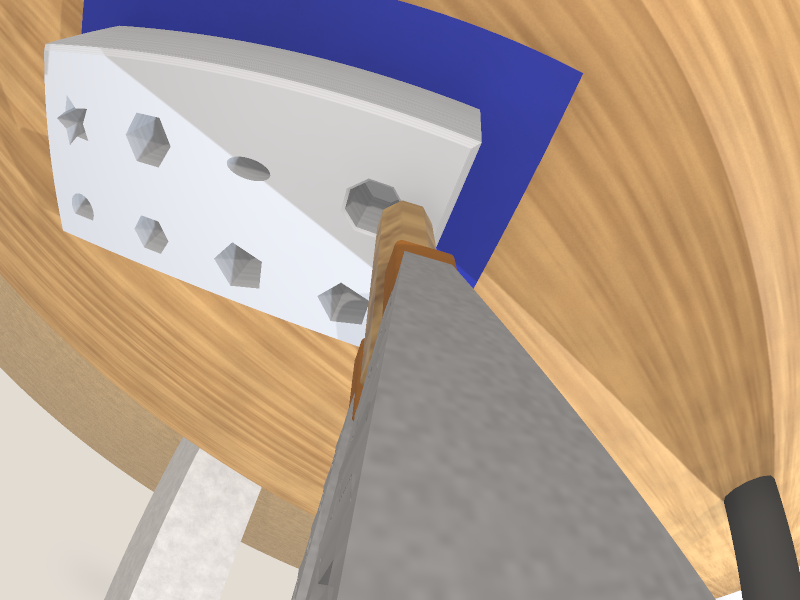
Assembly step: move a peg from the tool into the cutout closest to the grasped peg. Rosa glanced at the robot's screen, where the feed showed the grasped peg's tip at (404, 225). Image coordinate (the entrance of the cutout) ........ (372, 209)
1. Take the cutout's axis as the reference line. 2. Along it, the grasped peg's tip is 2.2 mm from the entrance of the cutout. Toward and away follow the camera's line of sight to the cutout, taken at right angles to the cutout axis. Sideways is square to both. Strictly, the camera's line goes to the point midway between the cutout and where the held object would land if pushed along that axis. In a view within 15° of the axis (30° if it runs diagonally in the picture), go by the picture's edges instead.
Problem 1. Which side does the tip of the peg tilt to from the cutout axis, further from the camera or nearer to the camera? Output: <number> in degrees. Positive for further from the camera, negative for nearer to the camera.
7.6
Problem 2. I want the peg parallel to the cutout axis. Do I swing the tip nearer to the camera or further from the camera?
nearer
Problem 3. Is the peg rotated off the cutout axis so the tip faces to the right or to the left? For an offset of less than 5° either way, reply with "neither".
left
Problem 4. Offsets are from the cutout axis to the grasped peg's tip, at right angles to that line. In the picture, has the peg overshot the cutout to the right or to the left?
It has overshot to the right.
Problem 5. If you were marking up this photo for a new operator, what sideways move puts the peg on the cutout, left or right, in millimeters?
Left, 8.4 mm
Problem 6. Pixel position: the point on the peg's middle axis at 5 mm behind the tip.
(404, 235)
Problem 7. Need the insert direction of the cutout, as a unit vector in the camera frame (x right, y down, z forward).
[0.17, -0.62, 0.77]
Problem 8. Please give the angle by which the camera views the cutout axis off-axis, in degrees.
29.2°
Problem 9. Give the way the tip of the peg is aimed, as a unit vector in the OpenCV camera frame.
[0.00, -0.56, 0.83]
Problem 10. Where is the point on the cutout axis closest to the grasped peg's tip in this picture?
(370, 213)
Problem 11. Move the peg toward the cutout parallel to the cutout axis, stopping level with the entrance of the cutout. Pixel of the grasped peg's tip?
(406, 221)
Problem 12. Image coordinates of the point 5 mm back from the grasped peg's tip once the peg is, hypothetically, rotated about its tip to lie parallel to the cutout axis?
(401, 236)
